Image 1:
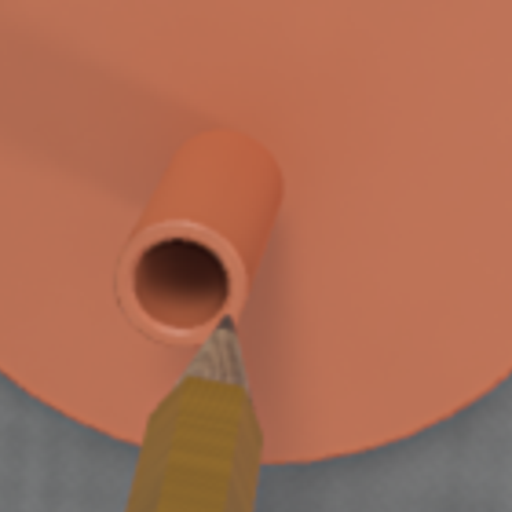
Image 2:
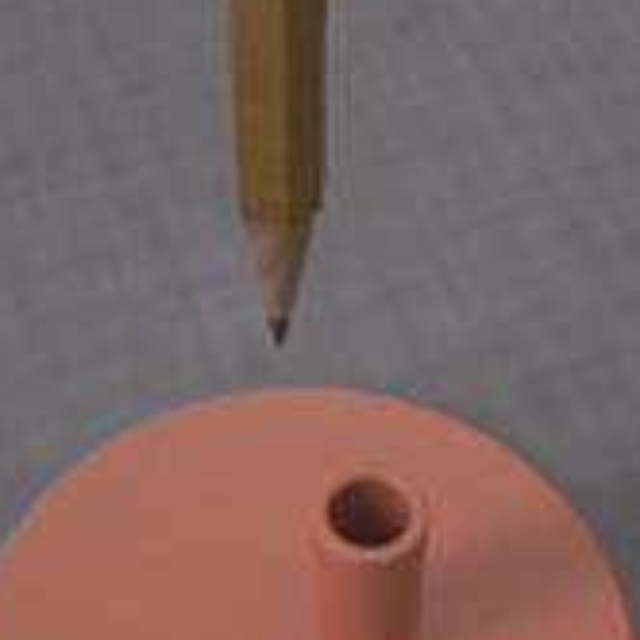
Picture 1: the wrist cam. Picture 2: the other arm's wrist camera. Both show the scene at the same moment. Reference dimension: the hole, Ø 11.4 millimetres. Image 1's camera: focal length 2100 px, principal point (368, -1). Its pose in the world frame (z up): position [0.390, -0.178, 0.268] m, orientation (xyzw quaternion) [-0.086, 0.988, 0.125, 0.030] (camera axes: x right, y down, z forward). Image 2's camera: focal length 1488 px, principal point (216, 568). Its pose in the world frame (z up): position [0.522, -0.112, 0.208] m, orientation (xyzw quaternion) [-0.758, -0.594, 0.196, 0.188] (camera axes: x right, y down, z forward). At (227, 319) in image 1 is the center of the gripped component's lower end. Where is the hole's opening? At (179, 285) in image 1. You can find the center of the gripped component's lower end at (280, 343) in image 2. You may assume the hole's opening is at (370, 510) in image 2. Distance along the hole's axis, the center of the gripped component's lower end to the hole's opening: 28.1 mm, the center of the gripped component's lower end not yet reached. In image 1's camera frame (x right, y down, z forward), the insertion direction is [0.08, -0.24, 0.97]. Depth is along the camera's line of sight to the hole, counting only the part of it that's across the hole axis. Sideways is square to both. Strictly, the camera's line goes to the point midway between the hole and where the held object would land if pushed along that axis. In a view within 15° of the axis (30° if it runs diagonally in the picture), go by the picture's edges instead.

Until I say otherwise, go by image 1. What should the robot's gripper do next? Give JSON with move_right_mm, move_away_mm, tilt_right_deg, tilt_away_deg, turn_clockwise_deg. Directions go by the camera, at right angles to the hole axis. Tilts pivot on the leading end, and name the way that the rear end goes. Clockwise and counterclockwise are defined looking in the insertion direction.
{"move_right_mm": -6.3, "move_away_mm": 11.0, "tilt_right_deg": -4, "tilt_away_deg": -1, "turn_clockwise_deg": 0}
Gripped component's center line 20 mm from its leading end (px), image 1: (209, 412)
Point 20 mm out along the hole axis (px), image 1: (148, 354)
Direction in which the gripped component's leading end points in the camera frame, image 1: [0.02, -0.29, 0.96]
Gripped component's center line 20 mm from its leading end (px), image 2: (277, 216)
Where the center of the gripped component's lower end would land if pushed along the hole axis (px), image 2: (287, 475)
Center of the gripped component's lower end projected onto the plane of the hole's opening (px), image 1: (263, 225)
